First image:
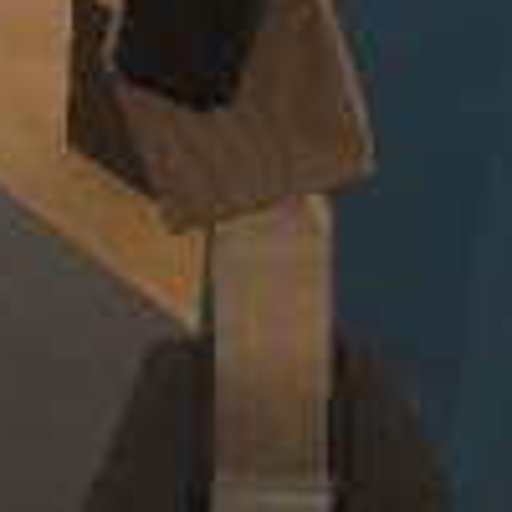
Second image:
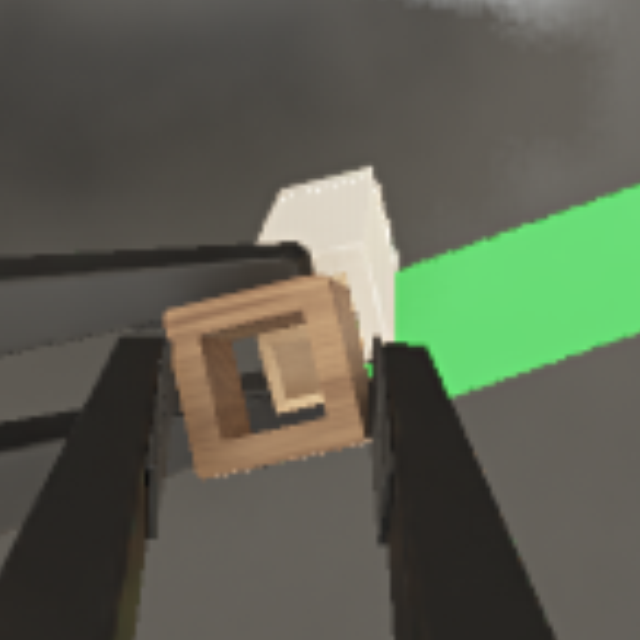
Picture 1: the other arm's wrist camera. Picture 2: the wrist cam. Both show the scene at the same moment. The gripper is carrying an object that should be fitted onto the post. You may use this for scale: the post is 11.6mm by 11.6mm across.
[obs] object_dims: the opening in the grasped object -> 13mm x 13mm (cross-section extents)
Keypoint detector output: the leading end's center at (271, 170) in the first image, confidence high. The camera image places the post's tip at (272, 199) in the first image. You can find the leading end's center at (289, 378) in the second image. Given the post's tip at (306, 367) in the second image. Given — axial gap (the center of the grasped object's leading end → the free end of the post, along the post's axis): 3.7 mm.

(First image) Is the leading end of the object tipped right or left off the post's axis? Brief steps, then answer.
Leading end at (271, 170)
10 mm back along its center line: (239, 78)
If it were straight, that would be at (272, 72)
The difference has a component of 32.4 px left
At about 10.31 px/mm, that's 32.4 / 10.31 = 3.1 mm
Its back end leans asin(3.1 / 10) = 18° that way, so its leading end points right
Final answer: right
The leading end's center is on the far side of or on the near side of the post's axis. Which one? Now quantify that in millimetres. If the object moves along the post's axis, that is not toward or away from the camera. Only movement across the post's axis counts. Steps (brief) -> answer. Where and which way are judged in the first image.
The first image: leading end at (271, 170), post at (272, 199)
The second image: leading end at (289, 378), post at (306, 367)
Let g be the gap along the axis, d the offset away from the first image's camera, and s the offset to the right in the first image
s ≈ -0.1 mm
In the first image it looks 2.9 mm out along the axis: 0.95 g + 0.32 d = 2.9
In the second image it looks -1.8 mm across the axis (right is positive): 0.89 d + 0.45 s = -1.8
Solving: g = 3.7 mm, d = -2.0 mm
Final answer: 2.0 mm to the near side
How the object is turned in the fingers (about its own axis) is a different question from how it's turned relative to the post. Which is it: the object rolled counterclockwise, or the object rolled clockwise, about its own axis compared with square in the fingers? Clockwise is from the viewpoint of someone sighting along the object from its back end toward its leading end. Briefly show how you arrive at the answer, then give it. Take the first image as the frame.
Across its leading end, its midline runs from (174, 201) to (370, 139)
Square in the fingers, that would run from (178, 191) to (369, 149)
So it's rolled about 15° counterclockwise
Final answer: counterclockwise
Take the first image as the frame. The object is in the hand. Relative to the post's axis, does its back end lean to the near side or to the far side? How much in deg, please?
2 degrees to the near side
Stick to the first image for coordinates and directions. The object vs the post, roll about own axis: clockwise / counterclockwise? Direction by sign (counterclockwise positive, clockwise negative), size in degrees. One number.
0
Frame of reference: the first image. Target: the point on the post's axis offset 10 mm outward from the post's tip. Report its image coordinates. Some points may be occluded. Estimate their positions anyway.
(272, 103)
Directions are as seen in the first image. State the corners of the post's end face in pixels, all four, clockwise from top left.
(235, 187), (309, 187), (310, 211), (234, 211)
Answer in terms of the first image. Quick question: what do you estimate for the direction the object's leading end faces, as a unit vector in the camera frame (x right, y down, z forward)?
[0.31, 0.89, 0.34]
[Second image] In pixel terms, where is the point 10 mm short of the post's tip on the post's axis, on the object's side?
(301, 389)
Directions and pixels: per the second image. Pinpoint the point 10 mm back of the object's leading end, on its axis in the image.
(275, 377)
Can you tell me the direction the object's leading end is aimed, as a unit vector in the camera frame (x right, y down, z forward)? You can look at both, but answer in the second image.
[0.18, 0.13, 0.98]
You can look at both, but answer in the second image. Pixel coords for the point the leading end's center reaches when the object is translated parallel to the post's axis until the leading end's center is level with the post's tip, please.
(291, 370)
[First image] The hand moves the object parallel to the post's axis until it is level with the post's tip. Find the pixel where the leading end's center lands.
(271, 206)
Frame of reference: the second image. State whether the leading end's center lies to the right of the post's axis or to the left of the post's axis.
left
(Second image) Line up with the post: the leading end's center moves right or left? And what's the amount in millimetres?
1.8 mm right
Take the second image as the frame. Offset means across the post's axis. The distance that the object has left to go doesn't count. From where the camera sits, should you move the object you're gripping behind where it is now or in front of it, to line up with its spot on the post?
In front
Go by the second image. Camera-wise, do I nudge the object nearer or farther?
nearer
